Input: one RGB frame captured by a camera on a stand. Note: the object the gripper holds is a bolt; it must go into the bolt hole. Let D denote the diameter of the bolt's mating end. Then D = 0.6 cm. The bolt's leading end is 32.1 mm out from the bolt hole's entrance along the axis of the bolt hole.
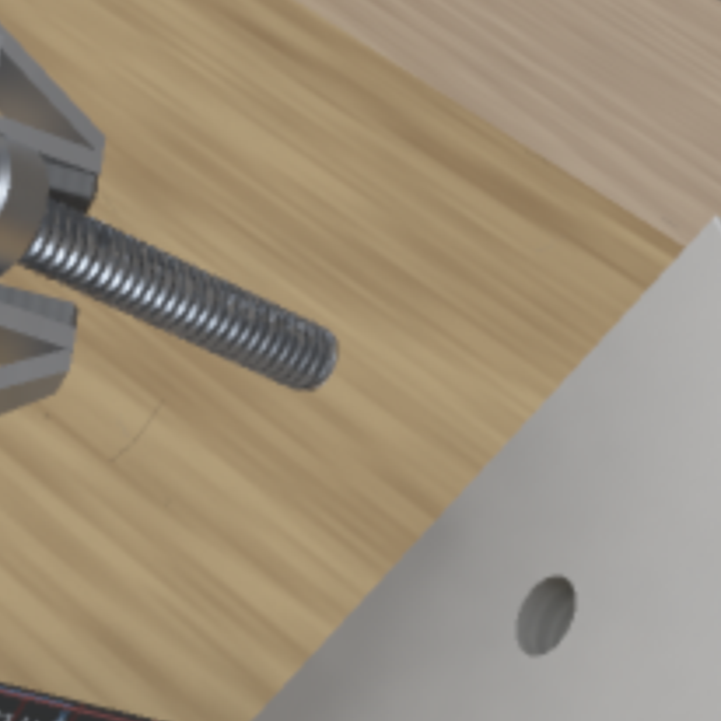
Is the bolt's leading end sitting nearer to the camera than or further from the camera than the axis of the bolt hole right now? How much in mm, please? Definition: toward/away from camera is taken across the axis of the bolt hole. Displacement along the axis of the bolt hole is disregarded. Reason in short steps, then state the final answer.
Tip at x=314, y=360, bolt hole at x=545, y=615
Gap along the axis ≈ 32.1 mm
Pushed straight in, it lands at x=581, y=501
Its miss has a component of 19.5 px further from the camera
Scale that way ≈ 6.92 px/mm
Offset = 19.5 / 6.92 = 2.8 mm
Answer: 2.8 mm further
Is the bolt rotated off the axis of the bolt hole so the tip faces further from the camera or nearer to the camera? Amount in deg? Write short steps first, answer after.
If it were straight, the bolt would be seen about 57° from end-on
It's seen about 49° from end-on
Its rear end leans 57 - 49 = 8° nearer to the camera, so its tip points further from the camera
Answer: 8 degrees further
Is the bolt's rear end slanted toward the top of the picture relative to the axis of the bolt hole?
No
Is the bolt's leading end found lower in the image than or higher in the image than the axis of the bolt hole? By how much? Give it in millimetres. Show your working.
Tip at x=314, y=360, bolt hole at x=545, y=615
Gap along the axis ≈ 32.1 mm
Pushed straight in, it lands at x=581, y=501
Its miss has a component of 117.7 px toward the top of the picture
Scale that way ≈ 11.29 px/mm
Offset = 117.7 / 11.29 = 10.4 mm
Answer: 10.4 mm higher
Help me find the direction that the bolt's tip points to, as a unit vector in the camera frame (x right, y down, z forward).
[0.62, 0.37, 0.69]
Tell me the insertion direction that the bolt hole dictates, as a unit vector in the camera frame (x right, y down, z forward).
[0.69, 0.44, 0.57]
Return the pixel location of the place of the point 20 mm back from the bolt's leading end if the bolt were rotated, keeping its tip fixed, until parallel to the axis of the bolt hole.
x=129, y=262
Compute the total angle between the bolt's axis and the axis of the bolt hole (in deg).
9
